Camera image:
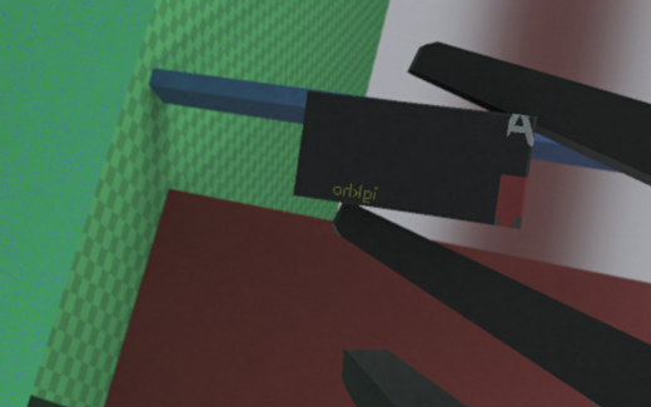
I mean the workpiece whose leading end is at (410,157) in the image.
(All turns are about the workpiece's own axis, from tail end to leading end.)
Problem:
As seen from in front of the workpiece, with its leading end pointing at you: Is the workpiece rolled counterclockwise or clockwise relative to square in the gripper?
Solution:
counterclockwise
